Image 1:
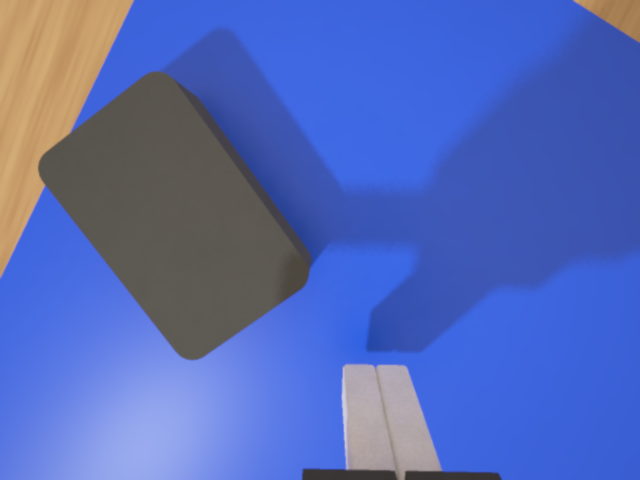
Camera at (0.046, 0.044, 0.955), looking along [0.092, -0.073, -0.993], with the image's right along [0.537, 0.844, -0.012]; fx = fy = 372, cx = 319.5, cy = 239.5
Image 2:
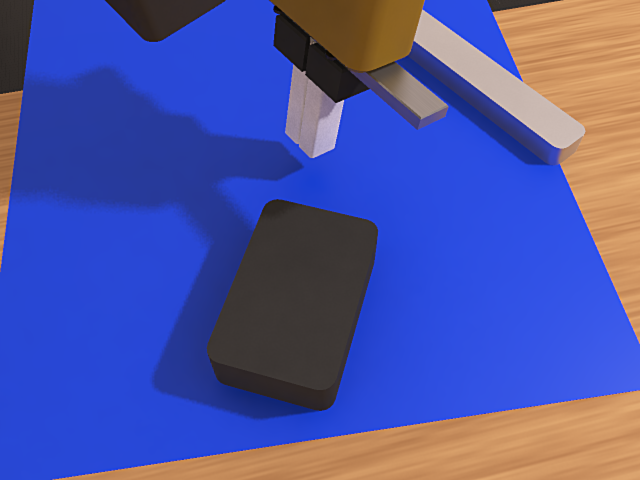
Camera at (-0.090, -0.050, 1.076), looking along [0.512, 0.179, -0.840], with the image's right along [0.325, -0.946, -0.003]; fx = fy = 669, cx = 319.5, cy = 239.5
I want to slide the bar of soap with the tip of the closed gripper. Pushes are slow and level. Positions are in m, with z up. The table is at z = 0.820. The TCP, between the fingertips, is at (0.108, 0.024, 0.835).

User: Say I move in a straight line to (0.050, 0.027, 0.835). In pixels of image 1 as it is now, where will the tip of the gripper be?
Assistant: (287, 231)

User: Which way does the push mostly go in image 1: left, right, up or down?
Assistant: up

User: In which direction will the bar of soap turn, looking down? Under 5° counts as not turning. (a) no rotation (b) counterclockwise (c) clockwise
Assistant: b
